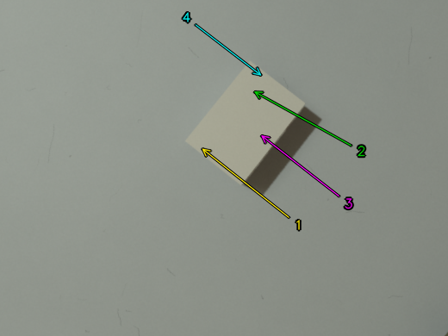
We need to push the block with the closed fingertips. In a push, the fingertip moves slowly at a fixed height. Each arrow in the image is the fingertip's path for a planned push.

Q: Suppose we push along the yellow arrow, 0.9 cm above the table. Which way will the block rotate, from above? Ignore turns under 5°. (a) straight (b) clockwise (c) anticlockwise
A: b

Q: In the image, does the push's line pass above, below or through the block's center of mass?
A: Below it

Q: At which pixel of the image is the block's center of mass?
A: (246, 124)

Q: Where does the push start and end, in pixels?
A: From (288, 217) to (202, 149)
